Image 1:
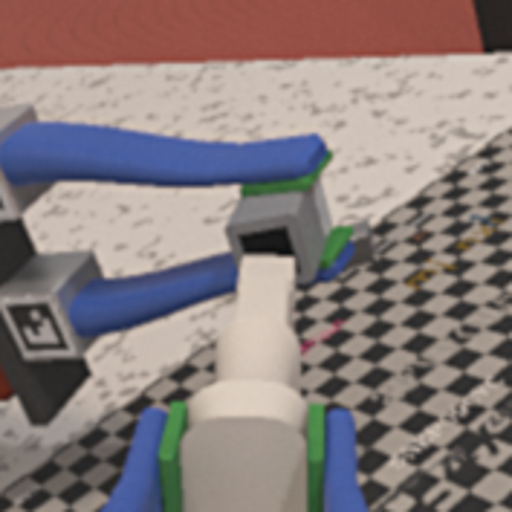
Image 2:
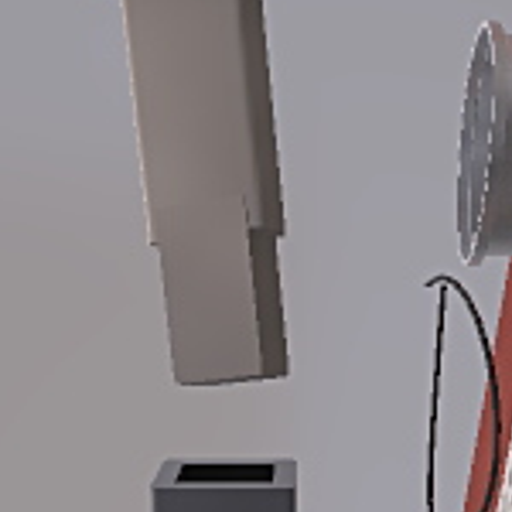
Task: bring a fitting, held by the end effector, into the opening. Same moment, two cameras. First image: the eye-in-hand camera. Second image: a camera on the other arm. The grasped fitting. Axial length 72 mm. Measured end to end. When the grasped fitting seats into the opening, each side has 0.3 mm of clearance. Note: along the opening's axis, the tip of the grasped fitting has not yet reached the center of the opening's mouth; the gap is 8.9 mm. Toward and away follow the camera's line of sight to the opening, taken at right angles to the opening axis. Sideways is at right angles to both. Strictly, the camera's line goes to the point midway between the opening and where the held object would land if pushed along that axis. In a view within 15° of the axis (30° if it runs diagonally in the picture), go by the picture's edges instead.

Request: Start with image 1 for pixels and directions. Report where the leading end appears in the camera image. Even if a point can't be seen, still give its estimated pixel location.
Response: (269, 280)

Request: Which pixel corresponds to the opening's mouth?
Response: (269, 254)

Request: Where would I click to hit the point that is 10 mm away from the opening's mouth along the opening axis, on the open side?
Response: (258, 280)

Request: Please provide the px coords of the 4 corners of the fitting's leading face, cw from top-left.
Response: (244, 256), (293, 257), (293, 303), (245, 302)

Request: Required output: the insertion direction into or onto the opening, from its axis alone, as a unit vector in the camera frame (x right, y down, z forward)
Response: [0.17, -0.63, 0.75]

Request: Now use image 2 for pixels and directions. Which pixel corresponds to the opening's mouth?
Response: (226, 473)

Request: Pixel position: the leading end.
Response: (233, 380)

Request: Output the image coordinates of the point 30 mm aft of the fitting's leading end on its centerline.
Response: (199, 63)

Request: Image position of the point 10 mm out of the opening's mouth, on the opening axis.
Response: (224, 371)

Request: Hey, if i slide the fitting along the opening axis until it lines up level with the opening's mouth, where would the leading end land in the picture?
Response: (235, 470)

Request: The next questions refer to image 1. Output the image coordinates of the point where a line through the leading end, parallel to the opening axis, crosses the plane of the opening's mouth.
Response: (278, 256)

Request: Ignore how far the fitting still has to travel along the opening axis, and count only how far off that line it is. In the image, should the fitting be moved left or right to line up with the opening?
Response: Left

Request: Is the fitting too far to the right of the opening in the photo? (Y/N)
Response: Y

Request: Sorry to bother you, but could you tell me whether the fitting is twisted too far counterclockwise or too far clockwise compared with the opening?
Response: Clockwise

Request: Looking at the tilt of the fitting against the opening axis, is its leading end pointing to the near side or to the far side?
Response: far side

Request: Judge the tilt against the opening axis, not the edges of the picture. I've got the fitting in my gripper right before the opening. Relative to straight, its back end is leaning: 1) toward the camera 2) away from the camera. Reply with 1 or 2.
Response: 1

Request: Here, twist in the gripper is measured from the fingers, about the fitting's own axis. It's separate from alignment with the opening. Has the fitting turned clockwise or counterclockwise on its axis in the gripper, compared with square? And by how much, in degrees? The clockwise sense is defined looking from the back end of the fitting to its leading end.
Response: 0 deg

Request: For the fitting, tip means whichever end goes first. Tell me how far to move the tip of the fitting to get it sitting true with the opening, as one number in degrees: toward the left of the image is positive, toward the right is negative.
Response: -5°

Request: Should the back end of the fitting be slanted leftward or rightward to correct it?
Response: It should be slanted leftward.
